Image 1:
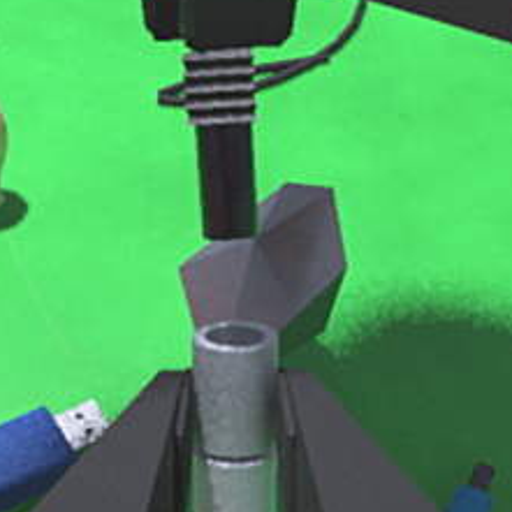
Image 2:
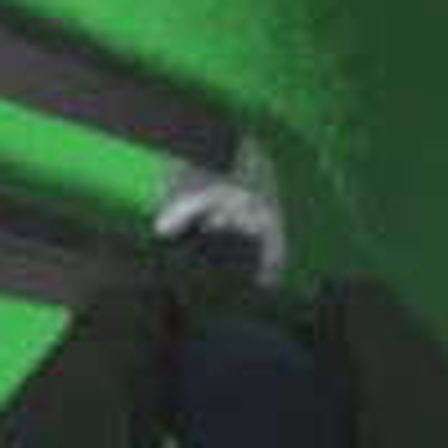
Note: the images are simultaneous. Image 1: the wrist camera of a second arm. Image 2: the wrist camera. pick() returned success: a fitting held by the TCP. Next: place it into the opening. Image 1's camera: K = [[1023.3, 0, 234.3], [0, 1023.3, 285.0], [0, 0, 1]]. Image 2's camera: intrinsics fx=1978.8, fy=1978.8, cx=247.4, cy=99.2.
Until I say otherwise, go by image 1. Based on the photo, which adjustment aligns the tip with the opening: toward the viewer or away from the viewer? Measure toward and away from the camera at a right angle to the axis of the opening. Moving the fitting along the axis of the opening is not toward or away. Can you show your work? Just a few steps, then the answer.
Image 1: tip at (230, 237), opening at (234, 335)
Image 2: tip at (174, 273), opening at (219, 250)
Let g be the gap along the axis, d the offset away from image 1's camera, and s the offset to the right in image 1
s ≈ -0.6 mm
In image 1 it looks 15.6 mm out along the axis: 0.94 g + 0.35 d = 15.6
In image 2 it looks -4.6 mm across the axis (right is positive): 0.94 d - 0.34 s = -4.6
Solving: g = 18.5 mm, d = -5.1 mm
Answer: away

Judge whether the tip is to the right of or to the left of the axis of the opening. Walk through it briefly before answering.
Tip at (230, 237), opening at (234, 335)
Gap along the axis ≈ 18.6 mm
Pushed straight in, it lands at (230, 346)
Its miss has a component of 3.9 px to the left
Scale that way ≈ 6.0 px/mm
Offset = 3.9 / 6.0 = 0.6 mm
Answer: left

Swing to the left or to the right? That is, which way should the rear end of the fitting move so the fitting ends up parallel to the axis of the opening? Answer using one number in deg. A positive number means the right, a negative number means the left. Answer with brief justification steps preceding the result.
Tip at (230, 237)
20 mm back along its center line: (222, 109)
If it were straight, that would be at (230, 110)
The difference has a component of 8.1 px to the left
At about 6.48 px/mm, that's 8.1 / 6.48 = 1.2 mm
Its rear end leans asin(1.2 / 20) = 3° that way, so its tip points to the right
Answer: +3

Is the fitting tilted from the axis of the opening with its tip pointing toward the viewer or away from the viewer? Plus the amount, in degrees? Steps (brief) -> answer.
If it were straight, the fitting would be seen about 75° from end-on
It's seen about 84° from end-on
Its rear end leans 84 - 75 = 9° away from the viewer, so its tip points toward the viewer
Answer: toward, 9°
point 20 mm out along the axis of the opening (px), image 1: (234, 220)
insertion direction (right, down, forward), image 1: [0.00, 0.95, 0.30]
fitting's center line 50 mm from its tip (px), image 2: (263, 435)
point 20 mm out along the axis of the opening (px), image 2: (219, 299)
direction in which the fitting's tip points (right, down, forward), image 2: [-0.18, -0.17, 0.97]
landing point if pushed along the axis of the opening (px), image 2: (178, 229)

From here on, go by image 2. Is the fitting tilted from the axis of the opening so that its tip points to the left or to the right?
left

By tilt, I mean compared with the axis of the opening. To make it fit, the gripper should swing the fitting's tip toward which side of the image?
Right

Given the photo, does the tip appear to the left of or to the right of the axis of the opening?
left

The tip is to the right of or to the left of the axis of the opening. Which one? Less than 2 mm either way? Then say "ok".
left
